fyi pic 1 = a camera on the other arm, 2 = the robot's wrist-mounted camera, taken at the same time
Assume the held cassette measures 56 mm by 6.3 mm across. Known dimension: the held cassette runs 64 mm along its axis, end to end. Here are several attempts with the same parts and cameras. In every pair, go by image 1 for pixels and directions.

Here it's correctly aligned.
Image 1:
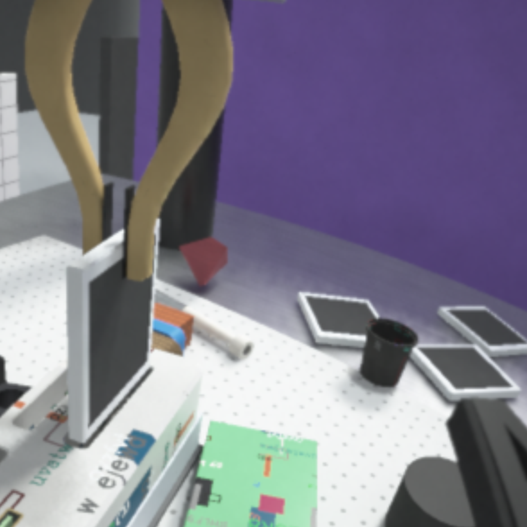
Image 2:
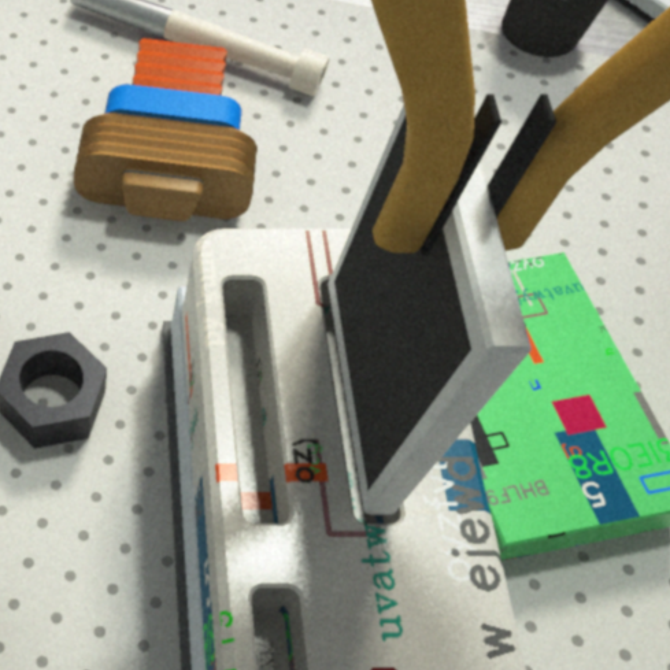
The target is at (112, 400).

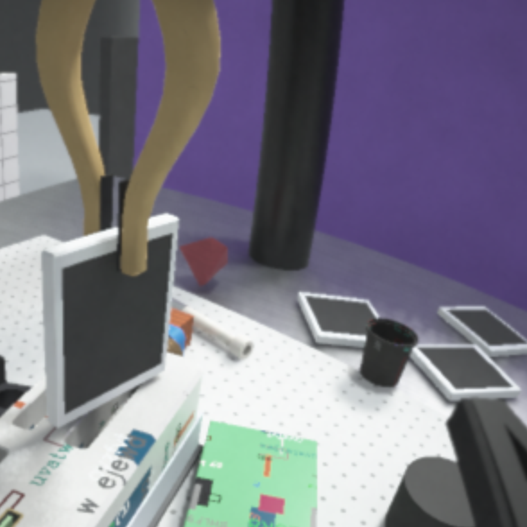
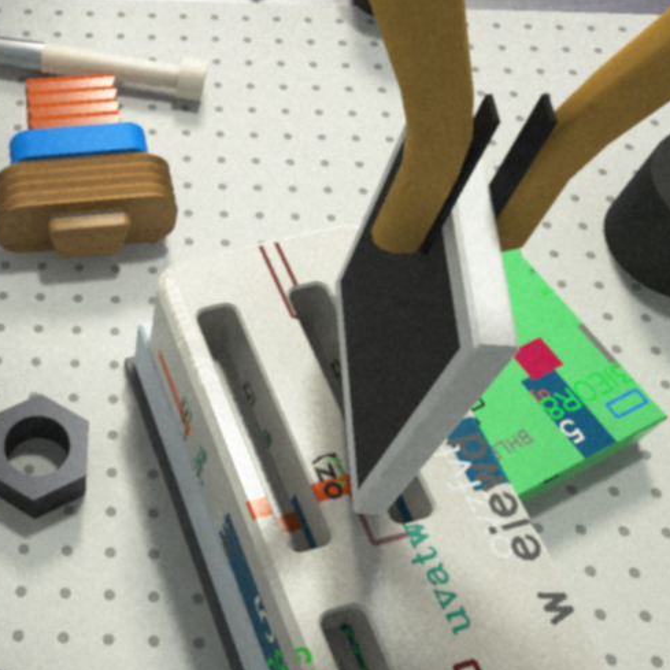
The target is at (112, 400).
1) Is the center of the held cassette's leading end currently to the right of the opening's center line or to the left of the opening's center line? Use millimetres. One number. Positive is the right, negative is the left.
-1.0

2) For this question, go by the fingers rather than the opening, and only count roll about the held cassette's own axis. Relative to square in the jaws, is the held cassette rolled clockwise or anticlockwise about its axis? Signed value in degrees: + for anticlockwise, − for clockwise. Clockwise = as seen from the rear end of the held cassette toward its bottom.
-3.8

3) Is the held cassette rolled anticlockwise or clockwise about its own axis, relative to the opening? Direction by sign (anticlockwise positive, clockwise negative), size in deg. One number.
-19.3

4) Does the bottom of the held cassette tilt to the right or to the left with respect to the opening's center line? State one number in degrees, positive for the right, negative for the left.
-0.2

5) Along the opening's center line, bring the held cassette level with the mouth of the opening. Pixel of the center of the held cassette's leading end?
(109, 400)

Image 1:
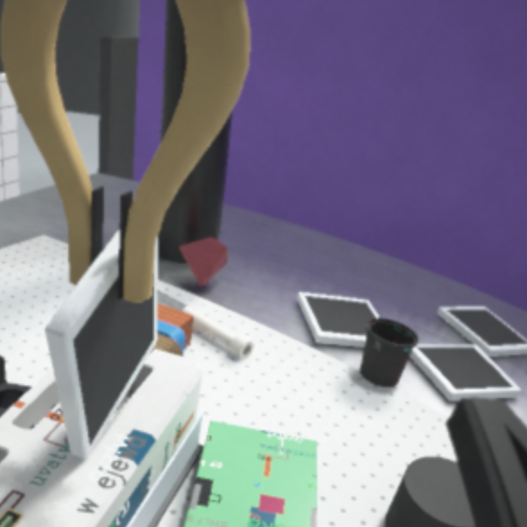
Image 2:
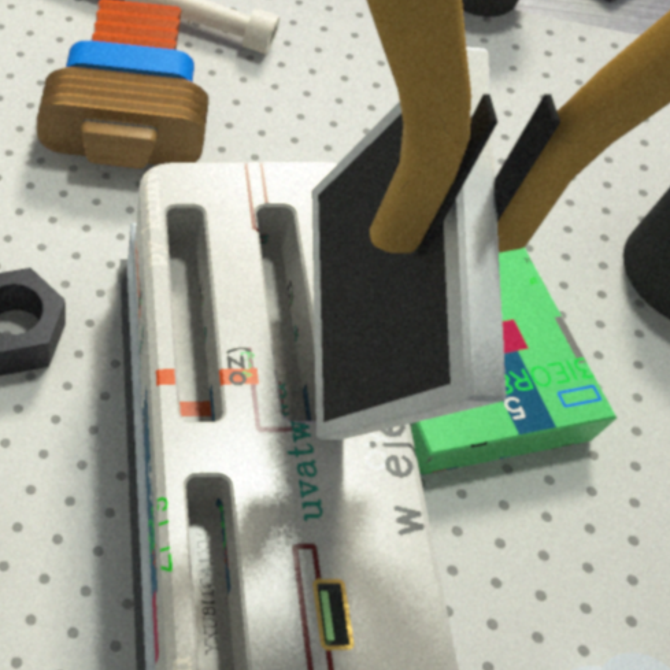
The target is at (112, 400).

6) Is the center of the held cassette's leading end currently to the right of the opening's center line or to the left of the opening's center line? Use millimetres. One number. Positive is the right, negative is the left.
1.3

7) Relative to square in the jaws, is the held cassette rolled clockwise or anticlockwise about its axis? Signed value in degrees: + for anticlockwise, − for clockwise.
-1.0

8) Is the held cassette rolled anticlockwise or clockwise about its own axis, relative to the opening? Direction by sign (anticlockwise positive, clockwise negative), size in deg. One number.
-0.5

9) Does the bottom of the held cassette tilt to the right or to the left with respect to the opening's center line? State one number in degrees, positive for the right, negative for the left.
3.7

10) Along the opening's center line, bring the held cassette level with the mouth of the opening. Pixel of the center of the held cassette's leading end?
(115, 416)
